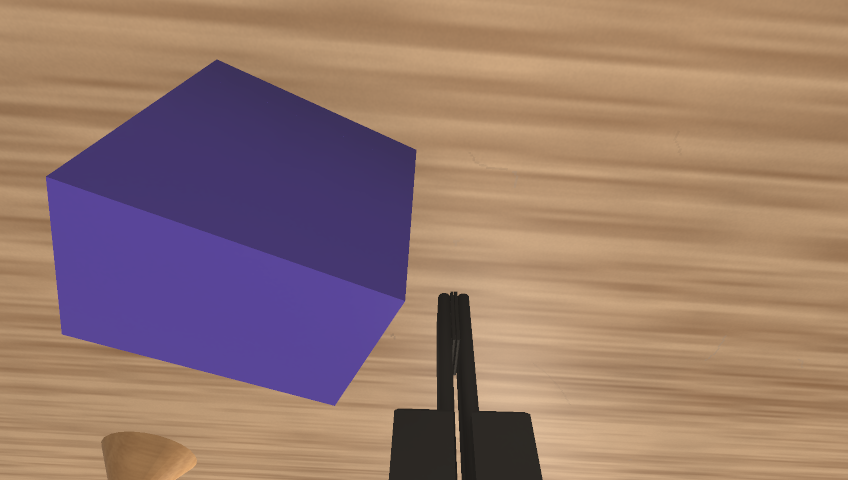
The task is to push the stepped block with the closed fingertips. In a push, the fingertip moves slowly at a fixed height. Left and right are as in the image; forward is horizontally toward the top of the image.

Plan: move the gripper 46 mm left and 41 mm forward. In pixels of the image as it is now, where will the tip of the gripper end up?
(293, 207)

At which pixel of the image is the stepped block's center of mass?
(271, 236)

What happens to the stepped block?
It slides along with almost no turn.
